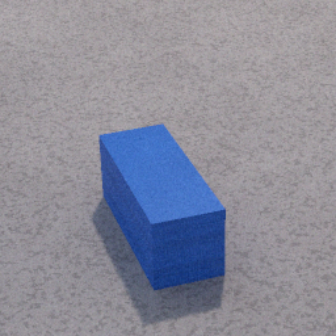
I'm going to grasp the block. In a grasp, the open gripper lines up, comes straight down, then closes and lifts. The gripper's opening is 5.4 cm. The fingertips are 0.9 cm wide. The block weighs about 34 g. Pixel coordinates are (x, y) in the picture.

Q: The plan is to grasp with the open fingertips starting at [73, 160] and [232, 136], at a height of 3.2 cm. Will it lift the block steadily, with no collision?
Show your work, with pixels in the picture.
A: Way in: clear.
Between the pads: nothing. They close 0.7 cm short of it.
Answer: No.
